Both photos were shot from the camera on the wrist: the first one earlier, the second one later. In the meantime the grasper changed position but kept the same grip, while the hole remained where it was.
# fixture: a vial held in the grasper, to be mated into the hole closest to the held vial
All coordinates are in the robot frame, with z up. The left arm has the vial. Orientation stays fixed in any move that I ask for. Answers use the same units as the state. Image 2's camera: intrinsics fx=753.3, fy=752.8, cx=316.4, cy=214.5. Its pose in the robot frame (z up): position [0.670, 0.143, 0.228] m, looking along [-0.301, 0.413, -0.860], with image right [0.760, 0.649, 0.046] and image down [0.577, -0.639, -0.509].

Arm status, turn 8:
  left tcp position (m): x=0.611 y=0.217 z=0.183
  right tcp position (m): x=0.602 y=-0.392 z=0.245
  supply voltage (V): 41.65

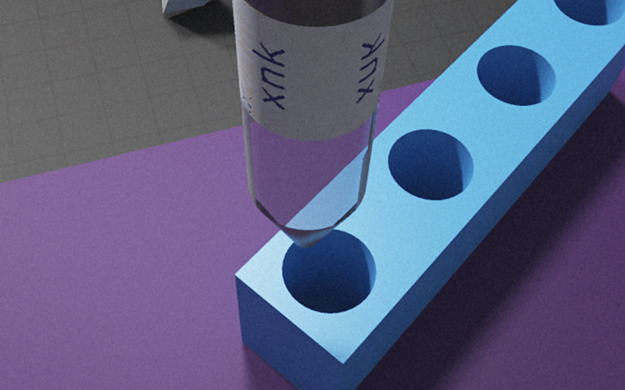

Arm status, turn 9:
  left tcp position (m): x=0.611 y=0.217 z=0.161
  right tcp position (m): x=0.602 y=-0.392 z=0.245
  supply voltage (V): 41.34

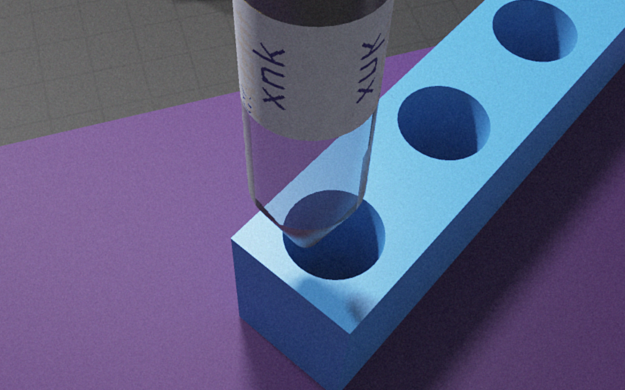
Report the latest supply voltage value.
41.34 V
